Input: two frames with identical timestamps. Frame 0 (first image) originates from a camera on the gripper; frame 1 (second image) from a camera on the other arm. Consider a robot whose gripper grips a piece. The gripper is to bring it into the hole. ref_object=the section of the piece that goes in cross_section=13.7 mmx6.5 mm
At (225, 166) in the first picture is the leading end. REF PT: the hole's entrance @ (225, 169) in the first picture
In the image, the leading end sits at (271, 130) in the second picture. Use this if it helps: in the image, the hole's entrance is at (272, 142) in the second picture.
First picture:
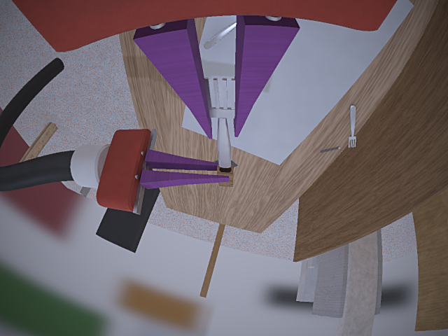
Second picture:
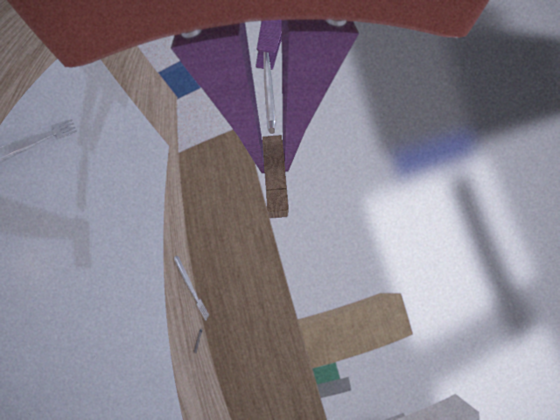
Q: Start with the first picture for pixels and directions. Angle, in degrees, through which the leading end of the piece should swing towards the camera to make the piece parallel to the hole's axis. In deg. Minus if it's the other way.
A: 0.1
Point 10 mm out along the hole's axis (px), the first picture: (225, 166)
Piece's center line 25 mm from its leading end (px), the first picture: (224, 156)
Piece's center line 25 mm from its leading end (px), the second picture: (269, 102)
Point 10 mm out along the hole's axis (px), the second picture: (271, 130)
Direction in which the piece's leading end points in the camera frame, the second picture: [0.08, 0.97, -0.24]
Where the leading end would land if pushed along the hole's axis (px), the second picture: (272, 142)
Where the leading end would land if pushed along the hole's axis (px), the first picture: (225, 169)
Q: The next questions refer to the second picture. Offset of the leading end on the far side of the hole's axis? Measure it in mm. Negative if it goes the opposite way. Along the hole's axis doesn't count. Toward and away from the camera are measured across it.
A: 0
